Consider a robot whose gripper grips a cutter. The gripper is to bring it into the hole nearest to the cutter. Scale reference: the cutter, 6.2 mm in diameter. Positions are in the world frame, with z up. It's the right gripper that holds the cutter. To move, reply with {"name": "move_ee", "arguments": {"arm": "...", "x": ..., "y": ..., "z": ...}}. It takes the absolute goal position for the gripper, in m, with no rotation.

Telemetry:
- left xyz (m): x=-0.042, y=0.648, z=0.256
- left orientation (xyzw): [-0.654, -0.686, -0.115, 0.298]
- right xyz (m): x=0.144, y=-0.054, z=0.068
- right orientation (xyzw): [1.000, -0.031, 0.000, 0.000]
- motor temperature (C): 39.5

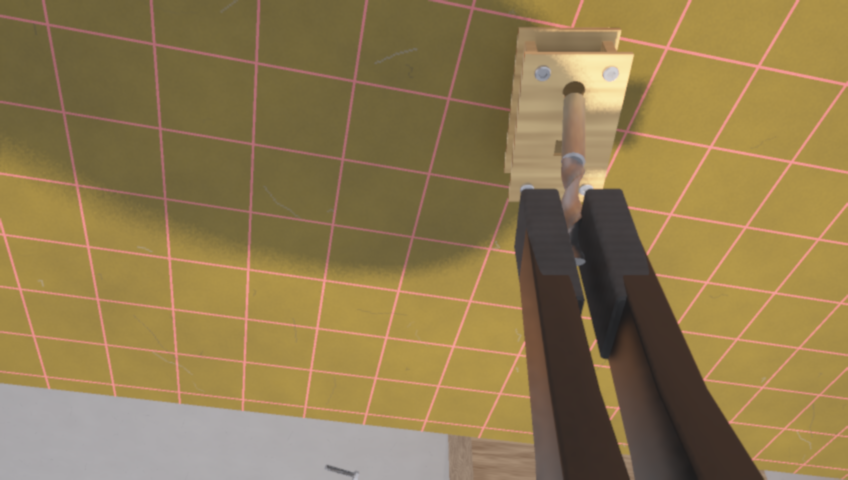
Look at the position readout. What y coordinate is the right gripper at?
-0.054 m

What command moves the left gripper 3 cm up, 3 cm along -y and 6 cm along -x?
{"name": "move_ee", "arguments": {"arm": "left", "x": -0.102, "y": 0.618, "z": 0.286}}

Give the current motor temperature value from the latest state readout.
39.5 C

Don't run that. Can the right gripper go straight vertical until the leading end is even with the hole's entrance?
{"name": "move_ee", "arguments": {"arm": "right", "x": 0.144, "y": -0.054, "z": 0.065}}
